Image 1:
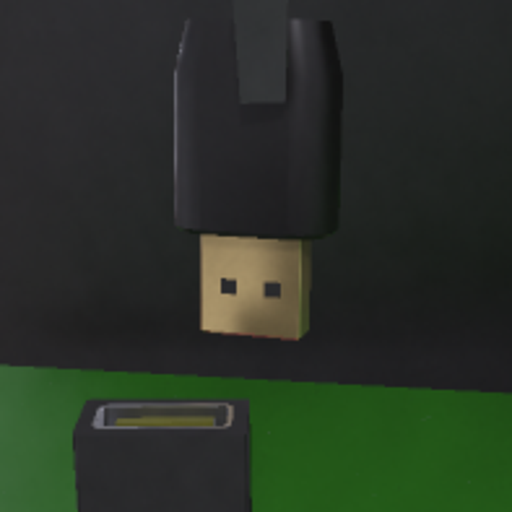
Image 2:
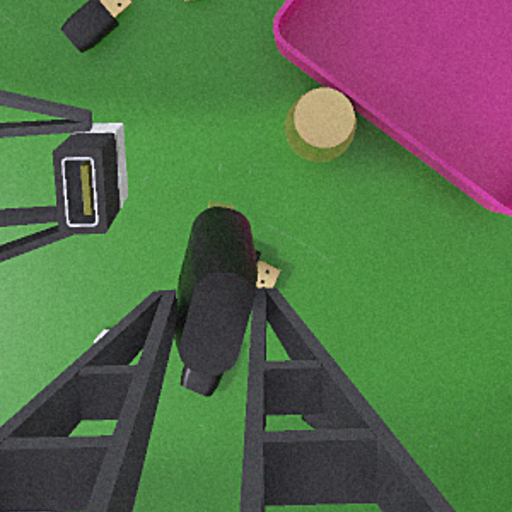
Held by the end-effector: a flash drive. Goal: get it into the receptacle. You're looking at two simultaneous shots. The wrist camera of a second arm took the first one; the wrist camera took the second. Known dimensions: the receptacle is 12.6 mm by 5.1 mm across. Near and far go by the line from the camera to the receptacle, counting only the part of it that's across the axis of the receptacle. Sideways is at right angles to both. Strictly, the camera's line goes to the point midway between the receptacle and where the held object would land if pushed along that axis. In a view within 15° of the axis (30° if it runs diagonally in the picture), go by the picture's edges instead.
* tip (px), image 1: (255, 331)
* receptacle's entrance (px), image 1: (163, 416)
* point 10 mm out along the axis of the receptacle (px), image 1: (159, 319)
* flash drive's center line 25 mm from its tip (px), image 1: (257, 117)
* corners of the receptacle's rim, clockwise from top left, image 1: (103, 406), (229, 406), (226, 426), (95, 427)
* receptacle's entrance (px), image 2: (80, 192)
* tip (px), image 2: (213, 231)
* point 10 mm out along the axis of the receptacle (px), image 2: (66, 209)
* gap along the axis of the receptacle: 0 mm
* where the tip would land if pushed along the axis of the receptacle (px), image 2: (213, 231)
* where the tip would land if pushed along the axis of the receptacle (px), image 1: (255, 334)

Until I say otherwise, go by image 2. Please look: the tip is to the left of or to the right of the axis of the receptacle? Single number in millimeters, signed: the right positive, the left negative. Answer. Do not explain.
+26

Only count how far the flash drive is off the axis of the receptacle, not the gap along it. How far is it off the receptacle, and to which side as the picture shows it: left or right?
26 mm to the right

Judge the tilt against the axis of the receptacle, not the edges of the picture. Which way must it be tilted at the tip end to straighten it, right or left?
right

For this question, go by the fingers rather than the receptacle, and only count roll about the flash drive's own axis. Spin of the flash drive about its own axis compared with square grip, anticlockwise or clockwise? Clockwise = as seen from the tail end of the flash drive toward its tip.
clockwise

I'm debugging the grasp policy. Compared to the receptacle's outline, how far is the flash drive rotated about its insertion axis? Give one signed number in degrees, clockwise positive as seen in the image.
16°

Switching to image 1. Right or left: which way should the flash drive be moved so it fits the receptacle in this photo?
left

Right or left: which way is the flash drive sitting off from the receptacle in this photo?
right
